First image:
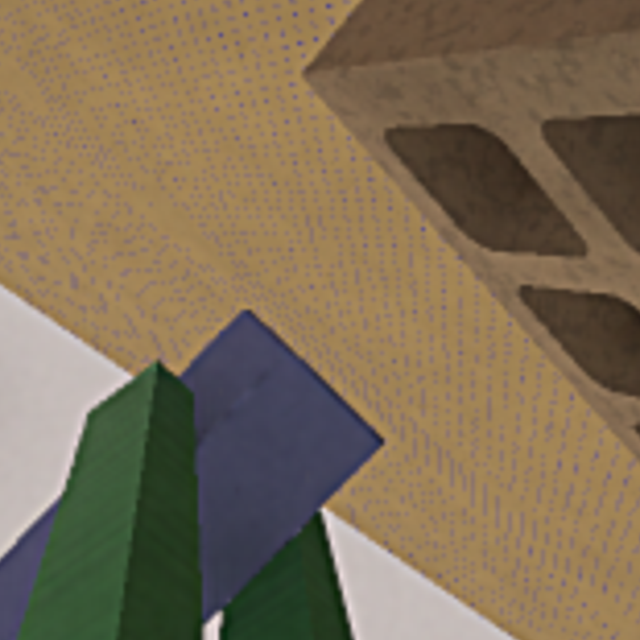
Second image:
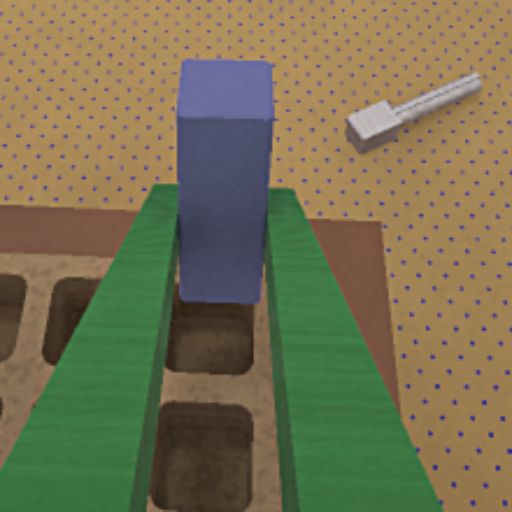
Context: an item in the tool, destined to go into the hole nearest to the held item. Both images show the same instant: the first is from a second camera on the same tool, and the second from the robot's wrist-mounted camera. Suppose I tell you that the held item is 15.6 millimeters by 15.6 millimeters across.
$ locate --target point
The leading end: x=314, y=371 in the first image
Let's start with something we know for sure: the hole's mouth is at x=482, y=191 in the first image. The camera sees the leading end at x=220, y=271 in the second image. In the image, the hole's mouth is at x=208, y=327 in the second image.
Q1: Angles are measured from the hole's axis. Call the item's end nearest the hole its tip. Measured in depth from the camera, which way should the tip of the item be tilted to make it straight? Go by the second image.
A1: Away from the camera
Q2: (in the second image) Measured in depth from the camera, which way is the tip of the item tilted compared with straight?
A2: Toward the camera
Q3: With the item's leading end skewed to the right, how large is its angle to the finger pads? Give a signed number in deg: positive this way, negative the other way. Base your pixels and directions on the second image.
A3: 0
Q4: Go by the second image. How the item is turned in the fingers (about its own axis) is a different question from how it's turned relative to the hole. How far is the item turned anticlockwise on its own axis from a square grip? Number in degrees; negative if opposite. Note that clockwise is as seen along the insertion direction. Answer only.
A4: 0
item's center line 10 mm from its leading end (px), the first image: x=247, y=440
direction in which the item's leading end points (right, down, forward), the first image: [0.70, -0.72, -0.02]
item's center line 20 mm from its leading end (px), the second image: x=222, y=200
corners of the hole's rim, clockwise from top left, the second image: x=166, y=281, x=254, y=285, x=253, y=376, x=159, y=371
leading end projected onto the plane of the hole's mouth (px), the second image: x=218, y=322
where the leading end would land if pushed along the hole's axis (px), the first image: x=463, y=177
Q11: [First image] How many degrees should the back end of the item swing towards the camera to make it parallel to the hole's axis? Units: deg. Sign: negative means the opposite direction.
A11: 14
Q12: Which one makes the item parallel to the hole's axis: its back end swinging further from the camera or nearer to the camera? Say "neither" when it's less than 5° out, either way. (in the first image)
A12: nearer
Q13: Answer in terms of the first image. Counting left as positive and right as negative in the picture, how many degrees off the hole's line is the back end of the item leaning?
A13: 7°
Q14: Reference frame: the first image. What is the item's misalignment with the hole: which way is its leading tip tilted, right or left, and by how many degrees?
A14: Right, 7 degrees
